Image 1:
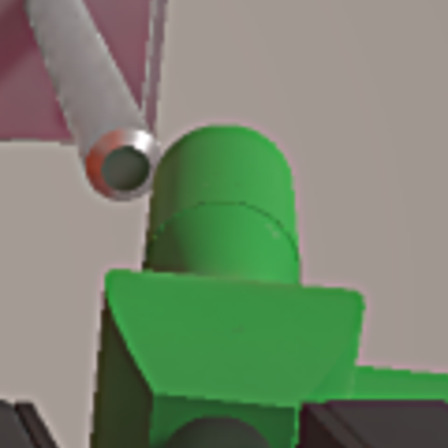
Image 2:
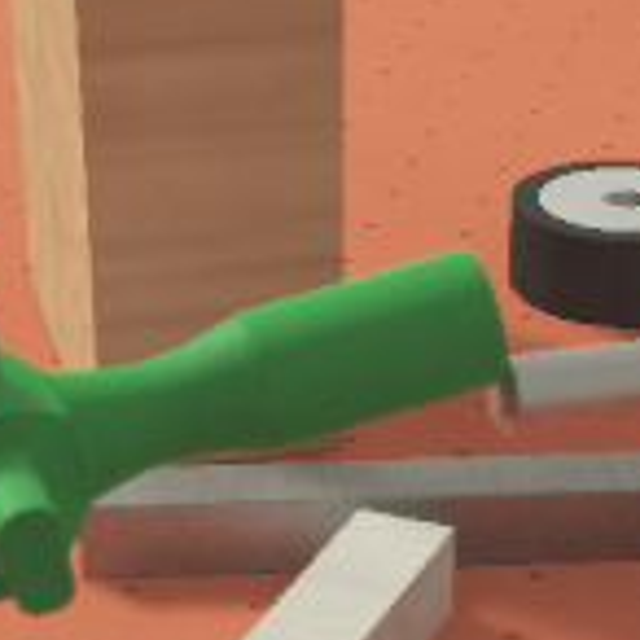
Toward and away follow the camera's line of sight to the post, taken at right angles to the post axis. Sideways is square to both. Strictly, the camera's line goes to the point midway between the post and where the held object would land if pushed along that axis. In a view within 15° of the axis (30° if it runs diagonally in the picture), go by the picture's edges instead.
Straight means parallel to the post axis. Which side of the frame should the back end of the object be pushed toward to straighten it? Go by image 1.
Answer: Right
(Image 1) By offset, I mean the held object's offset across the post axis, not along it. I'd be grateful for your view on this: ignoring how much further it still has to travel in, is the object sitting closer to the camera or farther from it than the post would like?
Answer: farther
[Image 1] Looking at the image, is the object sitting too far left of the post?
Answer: No
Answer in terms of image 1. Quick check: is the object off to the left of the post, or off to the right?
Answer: It's off to the right.
